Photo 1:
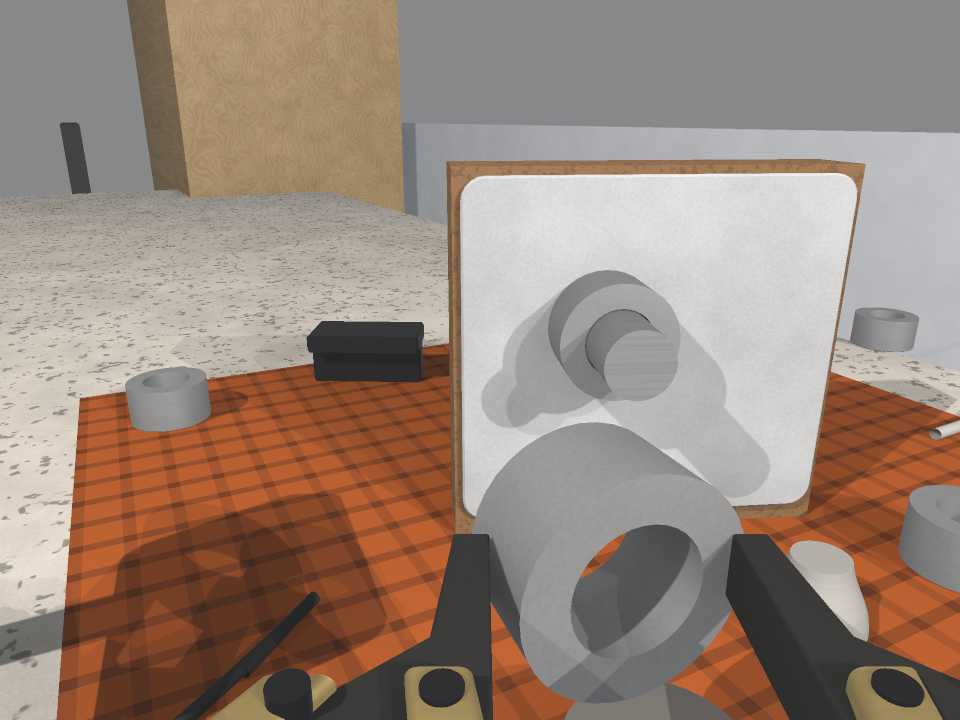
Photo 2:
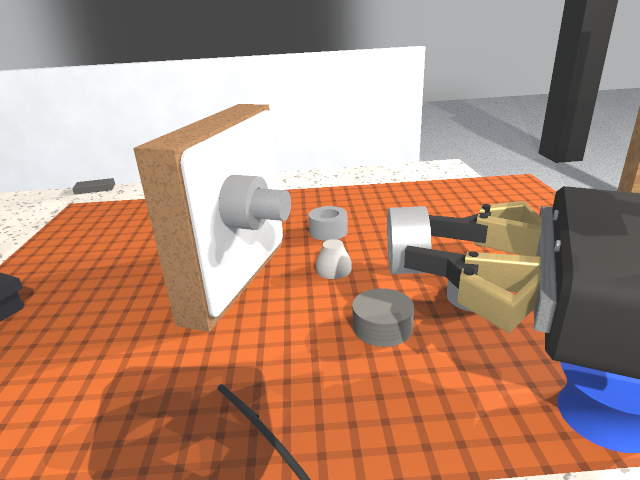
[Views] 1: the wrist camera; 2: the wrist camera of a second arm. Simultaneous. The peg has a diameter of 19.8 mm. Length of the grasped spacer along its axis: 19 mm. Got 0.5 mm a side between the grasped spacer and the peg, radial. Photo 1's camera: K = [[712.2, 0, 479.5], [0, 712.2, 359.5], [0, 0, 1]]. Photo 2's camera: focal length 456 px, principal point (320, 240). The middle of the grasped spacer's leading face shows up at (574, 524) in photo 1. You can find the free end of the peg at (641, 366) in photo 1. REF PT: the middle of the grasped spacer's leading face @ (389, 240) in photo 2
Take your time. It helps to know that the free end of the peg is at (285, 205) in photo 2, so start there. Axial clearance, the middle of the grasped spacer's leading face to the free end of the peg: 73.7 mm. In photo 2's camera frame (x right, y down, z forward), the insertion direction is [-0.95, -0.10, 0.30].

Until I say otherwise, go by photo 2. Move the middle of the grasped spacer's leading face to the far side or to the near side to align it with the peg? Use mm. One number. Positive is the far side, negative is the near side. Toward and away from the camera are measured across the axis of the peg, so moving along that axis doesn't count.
31
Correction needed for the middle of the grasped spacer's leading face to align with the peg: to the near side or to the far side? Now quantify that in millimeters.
31 mm to the far side
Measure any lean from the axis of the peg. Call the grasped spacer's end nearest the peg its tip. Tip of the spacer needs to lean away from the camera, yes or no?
Yes
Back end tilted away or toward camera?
away
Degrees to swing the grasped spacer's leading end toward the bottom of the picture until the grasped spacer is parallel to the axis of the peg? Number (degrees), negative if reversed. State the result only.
-8
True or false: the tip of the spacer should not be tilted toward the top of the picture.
False
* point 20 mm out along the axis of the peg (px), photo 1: (667, 394)
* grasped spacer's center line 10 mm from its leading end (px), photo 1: (605, 557)
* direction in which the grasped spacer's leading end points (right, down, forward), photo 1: [-0.34, -0.28, 0.90]
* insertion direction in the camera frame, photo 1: [-0.09, -0.32, 0.94]
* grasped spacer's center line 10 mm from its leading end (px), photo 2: (408, 240)
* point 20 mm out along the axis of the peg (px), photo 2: (314, 208)
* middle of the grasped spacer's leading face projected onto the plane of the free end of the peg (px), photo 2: (263, 228)
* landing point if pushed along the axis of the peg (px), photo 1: (512, 370)
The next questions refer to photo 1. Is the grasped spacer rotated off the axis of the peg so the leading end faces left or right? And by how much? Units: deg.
15 deg left
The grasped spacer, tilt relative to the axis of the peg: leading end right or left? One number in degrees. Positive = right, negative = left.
-15
